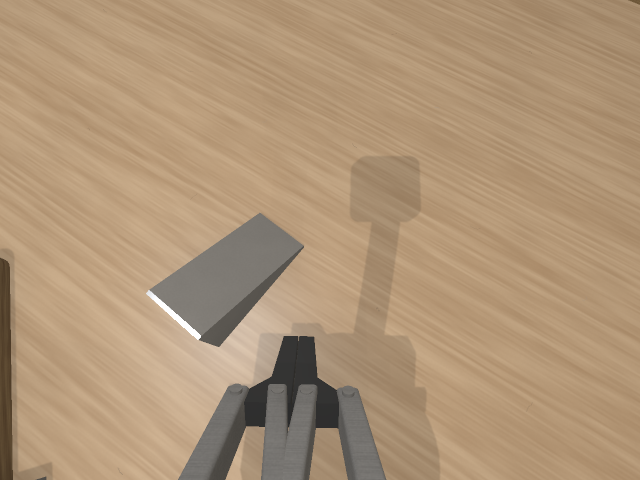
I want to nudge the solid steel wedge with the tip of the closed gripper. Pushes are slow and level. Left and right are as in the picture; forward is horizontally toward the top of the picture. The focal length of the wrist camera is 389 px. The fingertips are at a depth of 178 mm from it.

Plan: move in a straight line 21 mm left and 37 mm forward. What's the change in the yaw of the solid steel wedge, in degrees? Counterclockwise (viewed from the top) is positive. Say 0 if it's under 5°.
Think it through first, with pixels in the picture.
The push goes from (298, 346) to (257, 269).
In the picture, it goes mostly up.
The center of mass is at (223, 285).
The push's line passes right of the center of mass.
Pushing up, right of the center of mass, turns it counterclockwise.
Answer: 14

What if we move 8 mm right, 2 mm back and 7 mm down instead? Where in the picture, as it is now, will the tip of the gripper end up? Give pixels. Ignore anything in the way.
(316, 351)

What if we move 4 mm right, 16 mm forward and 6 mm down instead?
(307, 314)
